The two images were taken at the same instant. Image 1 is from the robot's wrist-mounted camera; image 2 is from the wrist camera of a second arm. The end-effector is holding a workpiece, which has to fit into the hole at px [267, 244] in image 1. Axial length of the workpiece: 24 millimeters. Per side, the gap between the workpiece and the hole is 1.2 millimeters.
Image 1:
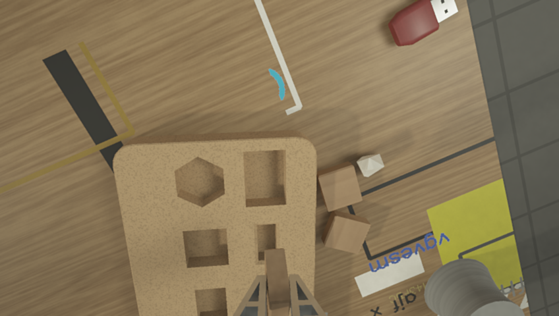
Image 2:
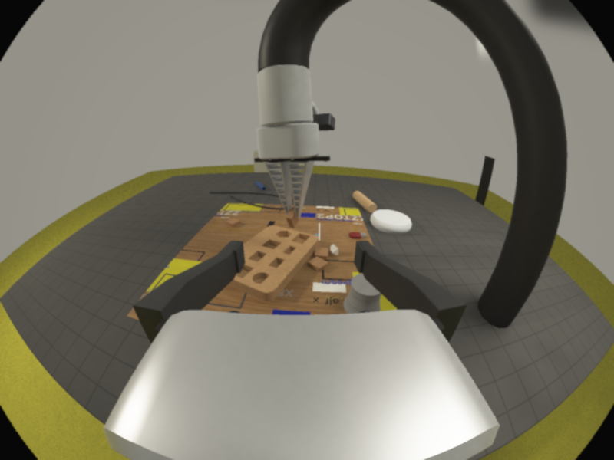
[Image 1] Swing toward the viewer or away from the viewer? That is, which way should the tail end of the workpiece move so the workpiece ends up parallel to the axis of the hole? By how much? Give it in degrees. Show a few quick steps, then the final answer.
If it were straight, the workpiece would be seen about 35° from end-on
It's seen about 62° from end-on
Its tail end leans 62 - 35 = 27° away from the viewer, so its leading end points toward the viewer
Answer: 27° toward

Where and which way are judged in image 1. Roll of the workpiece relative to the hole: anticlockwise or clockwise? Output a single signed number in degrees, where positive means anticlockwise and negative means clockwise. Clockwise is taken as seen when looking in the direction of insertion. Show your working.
Across its leading end, its midline runs from (266, 260) to (281, 259)
Matched to the hole, that would run from (266, 260) to (281, 259)
So it's rolled about 0°
Answer: 0

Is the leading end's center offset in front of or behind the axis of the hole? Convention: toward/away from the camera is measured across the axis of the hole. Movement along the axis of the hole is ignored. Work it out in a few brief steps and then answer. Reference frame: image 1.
Image 1: leading end at (273, 259), hole at (267, 244)
Image 2: leading end at (294, 223), hole at (289, 249)
Let g be the gap along the axis, d the offset away from image 1's camera, and s the offset to the right in image 1
s ≈ 2.1 mm
In image 1 it looks 7.3 mm out along the axis: 0.53 g + 0.85 d - 0.01 s = 7.3
In image 2 it looks 41.0 mm out along the axis: 0.85 g - 0.49 d - 0.21 s = 41.0
Solving: g = 39.5 mm, d = -16.0 mm
Answer: in front
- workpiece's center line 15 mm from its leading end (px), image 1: (277, 291)
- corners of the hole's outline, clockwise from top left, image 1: (256, 226), (276, 225), (277, 260), (258, 262)
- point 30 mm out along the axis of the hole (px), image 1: (272, 276)
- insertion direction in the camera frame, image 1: [-0.10, -0.32, 0.94]
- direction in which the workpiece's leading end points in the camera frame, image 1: [-0.10, -0.72, 0.68]
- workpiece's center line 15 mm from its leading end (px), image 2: (292, 216)
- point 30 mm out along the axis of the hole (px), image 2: (289, 232)
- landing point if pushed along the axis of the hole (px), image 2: (294, 244)
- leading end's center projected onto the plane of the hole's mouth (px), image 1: (267, 218)

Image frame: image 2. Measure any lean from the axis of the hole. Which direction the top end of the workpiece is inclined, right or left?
It is inclined to the left.
